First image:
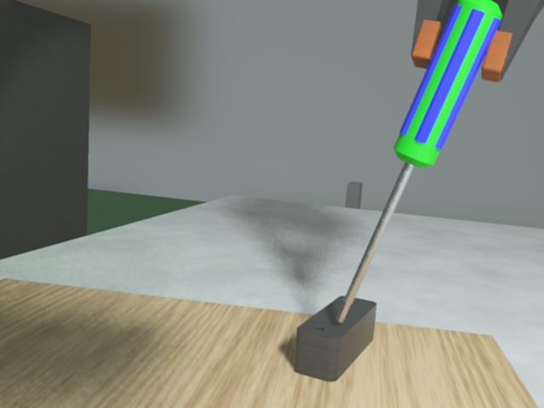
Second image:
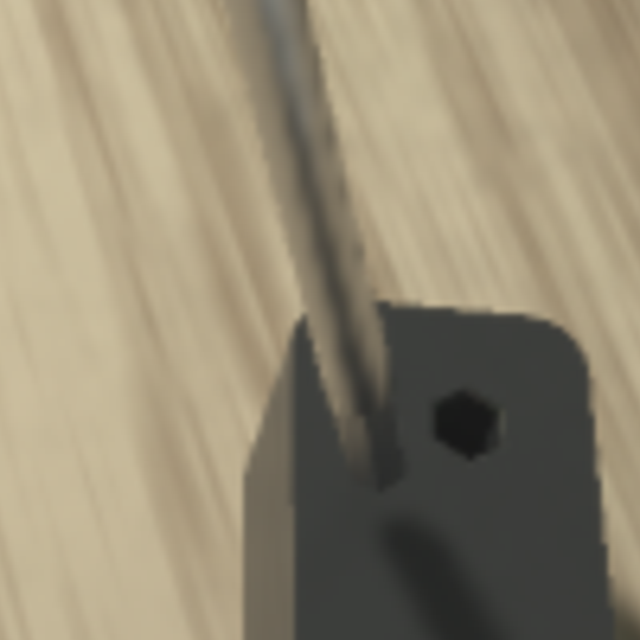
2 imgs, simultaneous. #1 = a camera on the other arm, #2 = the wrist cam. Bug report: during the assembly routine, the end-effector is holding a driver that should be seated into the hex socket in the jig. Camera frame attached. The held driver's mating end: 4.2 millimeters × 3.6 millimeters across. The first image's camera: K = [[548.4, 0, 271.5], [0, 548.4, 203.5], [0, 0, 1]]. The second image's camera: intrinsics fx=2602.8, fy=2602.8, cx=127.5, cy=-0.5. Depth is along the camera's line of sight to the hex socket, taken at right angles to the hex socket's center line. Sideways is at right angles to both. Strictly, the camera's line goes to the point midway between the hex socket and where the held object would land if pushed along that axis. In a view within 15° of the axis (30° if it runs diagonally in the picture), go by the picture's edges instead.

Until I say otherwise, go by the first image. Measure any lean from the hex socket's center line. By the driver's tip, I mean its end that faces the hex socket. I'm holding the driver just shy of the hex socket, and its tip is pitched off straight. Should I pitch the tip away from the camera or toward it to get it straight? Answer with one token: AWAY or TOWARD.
TOWARD

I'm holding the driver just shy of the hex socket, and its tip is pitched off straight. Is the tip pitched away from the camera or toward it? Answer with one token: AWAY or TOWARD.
AWAY

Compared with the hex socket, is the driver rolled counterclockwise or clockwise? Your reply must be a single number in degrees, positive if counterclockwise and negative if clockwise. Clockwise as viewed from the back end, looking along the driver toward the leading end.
2.8

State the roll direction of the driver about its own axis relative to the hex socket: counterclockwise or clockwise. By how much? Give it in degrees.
counterclockwise, 2.8°

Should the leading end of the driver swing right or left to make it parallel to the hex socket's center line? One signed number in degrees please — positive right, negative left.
17.4

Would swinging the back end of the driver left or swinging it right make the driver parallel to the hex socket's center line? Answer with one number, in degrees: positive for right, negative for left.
-17.4

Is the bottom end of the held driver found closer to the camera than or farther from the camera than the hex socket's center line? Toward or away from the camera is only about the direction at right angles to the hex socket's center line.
farther

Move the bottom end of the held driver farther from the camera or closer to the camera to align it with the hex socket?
closer
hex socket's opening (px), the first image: (319, 328)
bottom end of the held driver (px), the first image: (339, 320)
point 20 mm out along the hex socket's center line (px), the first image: (323, 285)
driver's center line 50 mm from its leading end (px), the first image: (383, 222)
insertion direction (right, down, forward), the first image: [-0.07, 0.99, 0.14]
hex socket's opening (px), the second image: (469, 424)
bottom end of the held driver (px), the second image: (378, 465)
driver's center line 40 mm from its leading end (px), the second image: (290, 101)
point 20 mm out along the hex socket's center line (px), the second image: (545, 264)
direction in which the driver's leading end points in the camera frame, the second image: [0.19, 0.62, 0.76]
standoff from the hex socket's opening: 3 mm
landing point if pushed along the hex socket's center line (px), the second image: (368, 490)
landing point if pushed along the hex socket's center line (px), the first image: (338, 327)

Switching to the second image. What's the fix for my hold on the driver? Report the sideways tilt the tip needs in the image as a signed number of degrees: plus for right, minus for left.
-16.9°

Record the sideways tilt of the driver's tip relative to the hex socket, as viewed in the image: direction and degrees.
Right, 16.9°

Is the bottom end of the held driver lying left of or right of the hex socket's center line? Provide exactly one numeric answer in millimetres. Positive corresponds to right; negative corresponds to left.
-4

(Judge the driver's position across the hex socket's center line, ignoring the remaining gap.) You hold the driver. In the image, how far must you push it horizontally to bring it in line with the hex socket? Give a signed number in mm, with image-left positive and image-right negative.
-4 mm
